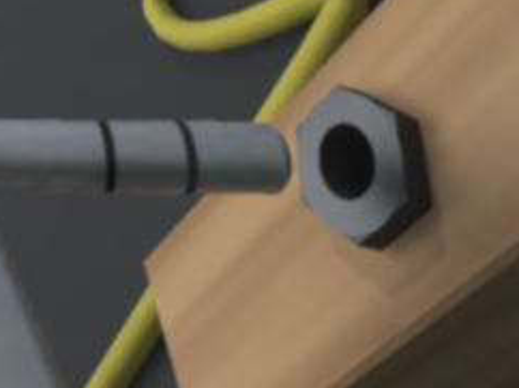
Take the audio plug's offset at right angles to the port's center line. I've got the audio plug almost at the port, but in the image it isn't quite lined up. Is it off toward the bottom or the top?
bottom
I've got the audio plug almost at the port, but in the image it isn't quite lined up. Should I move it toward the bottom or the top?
top
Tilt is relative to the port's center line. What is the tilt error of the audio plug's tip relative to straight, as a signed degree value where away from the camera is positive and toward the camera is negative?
-15.9°
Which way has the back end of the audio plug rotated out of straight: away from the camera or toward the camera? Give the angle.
Away from the camera, 15.9°
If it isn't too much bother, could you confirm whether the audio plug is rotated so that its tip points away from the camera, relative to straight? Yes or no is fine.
No
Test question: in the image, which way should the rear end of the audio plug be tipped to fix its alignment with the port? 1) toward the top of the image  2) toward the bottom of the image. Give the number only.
1
